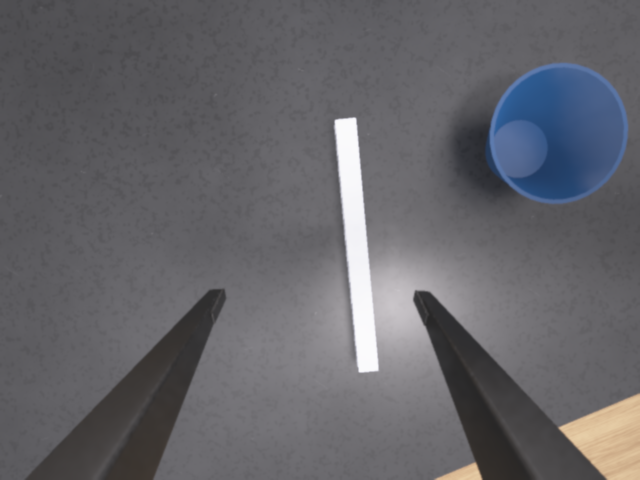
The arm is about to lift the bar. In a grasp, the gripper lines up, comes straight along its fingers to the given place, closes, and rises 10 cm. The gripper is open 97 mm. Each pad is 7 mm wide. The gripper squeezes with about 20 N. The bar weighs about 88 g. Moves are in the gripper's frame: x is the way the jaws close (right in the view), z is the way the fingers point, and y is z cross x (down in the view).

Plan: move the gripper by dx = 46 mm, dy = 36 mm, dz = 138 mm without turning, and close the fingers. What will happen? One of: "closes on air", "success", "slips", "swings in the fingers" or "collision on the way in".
success

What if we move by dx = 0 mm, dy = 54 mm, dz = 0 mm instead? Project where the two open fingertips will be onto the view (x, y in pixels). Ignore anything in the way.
(239, 363) and (398, 364)

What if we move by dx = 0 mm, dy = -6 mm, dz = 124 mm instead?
(266, 198) and (374, 199)
